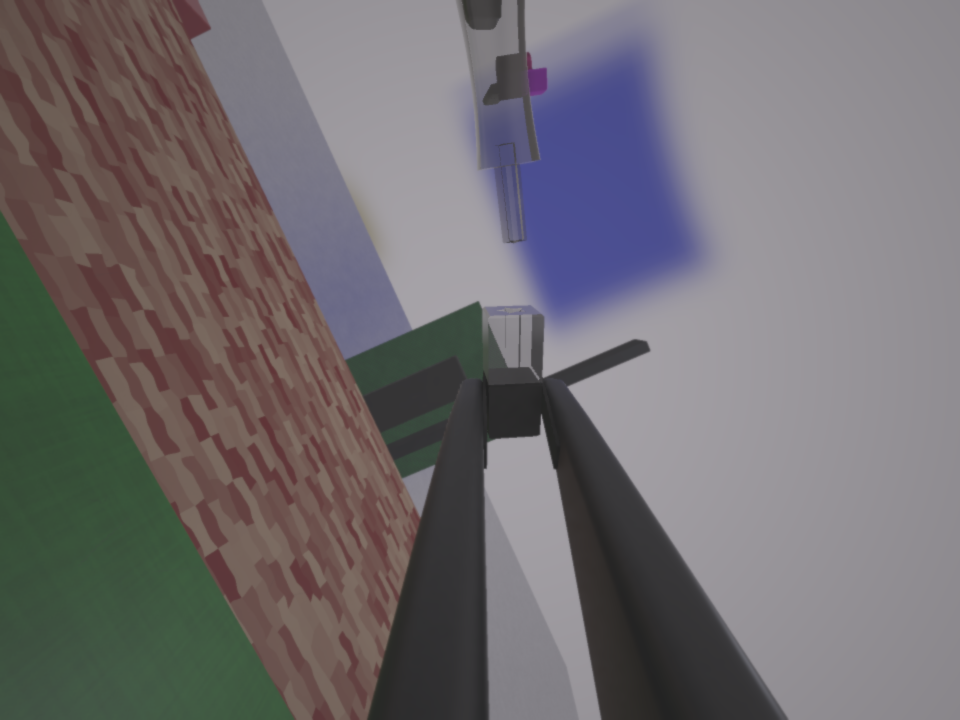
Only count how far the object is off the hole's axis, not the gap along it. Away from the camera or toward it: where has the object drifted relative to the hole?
Toward it
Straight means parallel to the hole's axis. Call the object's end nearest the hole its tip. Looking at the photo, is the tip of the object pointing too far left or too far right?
It's pointing too far right.
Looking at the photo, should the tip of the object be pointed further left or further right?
It should be pointed further left.
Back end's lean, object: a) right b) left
b
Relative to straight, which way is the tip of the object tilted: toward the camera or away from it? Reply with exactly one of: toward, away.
away
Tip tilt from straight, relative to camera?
7° away from the camera.
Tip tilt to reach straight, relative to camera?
7° toward the camera.
